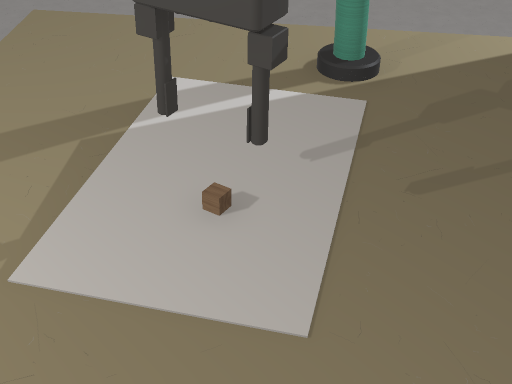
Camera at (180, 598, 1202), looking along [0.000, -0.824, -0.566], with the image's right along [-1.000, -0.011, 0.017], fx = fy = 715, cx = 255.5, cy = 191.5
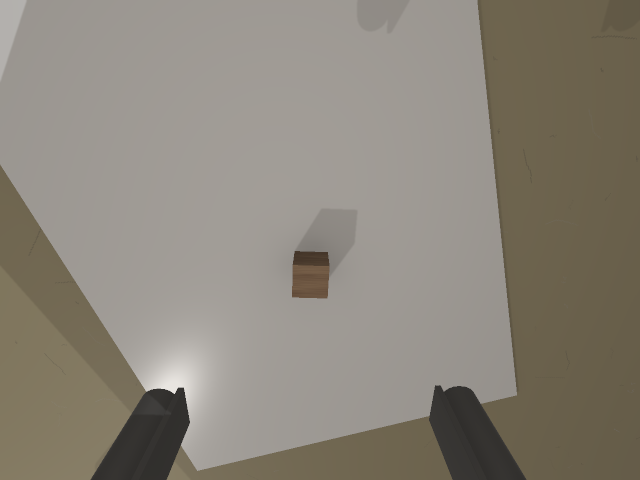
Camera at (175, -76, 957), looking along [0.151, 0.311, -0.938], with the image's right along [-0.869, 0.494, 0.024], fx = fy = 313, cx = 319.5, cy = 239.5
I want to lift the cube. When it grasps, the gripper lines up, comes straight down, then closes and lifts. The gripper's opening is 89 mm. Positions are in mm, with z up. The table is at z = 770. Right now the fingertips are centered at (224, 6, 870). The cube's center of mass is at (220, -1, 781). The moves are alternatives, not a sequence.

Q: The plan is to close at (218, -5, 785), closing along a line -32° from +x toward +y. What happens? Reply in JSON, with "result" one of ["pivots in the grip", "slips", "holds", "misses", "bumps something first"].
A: {"result": "holds"}

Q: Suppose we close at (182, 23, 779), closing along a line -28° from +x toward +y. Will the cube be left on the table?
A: Yes.

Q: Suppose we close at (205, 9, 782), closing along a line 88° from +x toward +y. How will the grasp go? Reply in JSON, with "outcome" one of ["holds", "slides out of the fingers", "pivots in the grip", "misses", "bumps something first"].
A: {"outcome": "slides out of the fingers"}

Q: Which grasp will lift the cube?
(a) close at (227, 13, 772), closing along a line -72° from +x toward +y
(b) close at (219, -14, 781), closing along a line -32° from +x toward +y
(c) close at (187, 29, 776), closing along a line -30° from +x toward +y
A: (b)

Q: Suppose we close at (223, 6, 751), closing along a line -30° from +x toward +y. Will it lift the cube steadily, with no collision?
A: No

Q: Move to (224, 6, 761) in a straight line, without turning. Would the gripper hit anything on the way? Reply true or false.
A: true

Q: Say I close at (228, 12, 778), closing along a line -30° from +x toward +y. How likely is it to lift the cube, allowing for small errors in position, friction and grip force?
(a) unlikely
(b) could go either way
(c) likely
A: c
